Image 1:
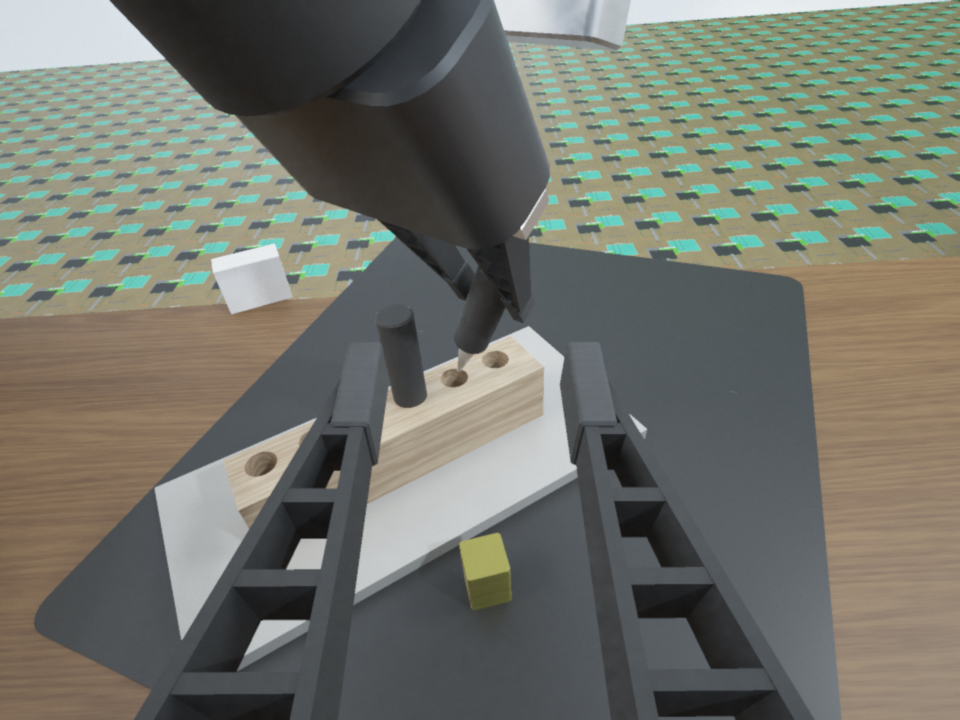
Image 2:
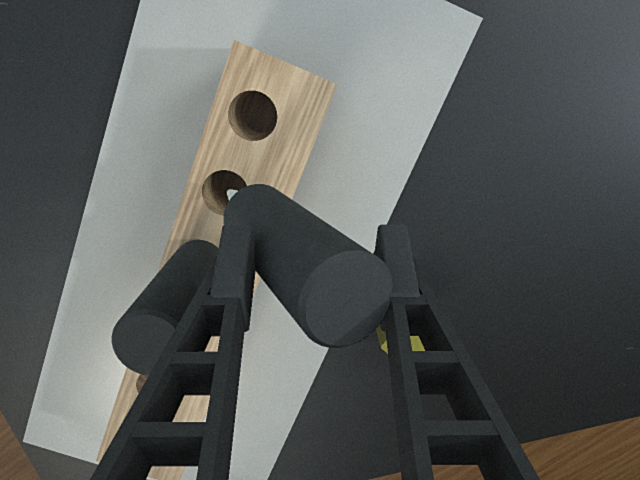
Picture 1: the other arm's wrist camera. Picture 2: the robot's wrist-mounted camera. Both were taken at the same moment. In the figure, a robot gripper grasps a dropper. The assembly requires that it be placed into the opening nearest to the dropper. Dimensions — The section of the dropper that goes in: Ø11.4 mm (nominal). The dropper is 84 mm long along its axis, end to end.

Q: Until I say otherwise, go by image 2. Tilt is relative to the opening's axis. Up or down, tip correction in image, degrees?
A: Down 1.5°
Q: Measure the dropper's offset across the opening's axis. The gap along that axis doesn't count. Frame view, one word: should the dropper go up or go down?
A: down
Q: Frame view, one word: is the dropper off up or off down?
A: up
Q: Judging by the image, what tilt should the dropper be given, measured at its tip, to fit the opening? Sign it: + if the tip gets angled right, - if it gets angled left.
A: 23.1°
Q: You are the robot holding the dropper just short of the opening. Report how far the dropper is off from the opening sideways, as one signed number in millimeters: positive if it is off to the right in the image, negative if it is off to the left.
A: +3 mm
